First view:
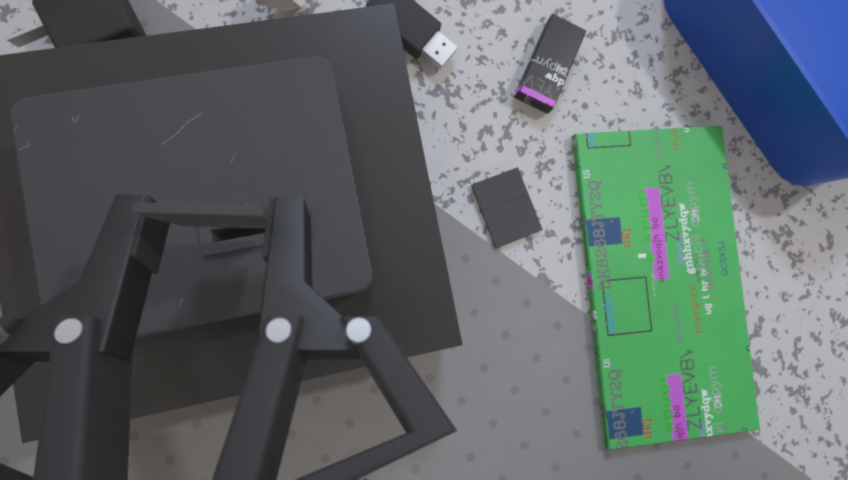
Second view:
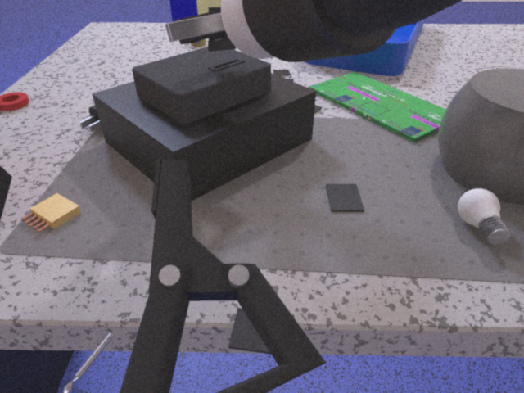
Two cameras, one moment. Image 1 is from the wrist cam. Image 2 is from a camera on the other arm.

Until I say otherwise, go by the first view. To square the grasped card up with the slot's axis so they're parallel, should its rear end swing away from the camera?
Yes
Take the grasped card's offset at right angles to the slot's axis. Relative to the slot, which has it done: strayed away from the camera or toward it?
away
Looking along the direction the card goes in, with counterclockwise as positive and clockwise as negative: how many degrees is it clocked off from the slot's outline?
-11.6°
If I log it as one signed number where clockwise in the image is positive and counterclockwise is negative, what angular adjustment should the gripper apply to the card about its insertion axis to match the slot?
-11.6°
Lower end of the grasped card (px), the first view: [232, 223]
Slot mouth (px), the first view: [256, 228]
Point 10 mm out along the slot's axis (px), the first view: [246, 224]
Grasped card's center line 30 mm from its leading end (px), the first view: [201, 210]
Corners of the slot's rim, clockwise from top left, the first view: [210, 230], [299, 214], [301, 226], [212, 242]
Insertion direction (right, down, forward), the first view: [-0.10, 0.07, 0.99]
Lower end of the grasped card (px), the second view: [222, 50]
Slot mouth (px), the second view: [226, 63]
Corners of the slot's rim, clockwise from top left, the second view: [213, 66], [237, 59], [239, 60], [215, 68]
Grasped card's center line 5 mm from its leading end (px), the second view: [222, 43]
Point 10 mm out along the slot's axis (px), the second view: [226, 51]
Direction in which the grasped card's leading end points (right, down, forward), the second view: [-0.09, 0.80, 0.59]
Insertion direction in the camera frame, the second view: [0.00, 0.78, 0.62]
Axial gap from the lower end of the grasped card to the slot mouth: 11.6 mm
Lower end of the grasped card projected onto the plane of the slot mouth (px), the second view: [223, 64]
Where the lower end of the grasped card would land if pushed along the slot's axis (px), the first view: [245, 227]
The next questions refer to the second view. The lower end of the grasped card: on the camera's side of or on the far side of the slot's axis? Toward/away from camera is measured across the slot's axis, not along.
Camera's side
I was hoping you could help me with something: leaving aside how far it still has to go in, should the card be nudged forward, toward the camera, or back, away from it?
back
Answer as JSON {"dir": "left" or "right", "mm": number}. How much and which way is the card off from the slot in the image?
{"dir": "left", "mm": 2.9}
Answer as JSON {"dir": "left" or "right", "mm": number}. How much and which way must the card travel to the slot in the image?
{"dir": "right", "mm": 2.9}
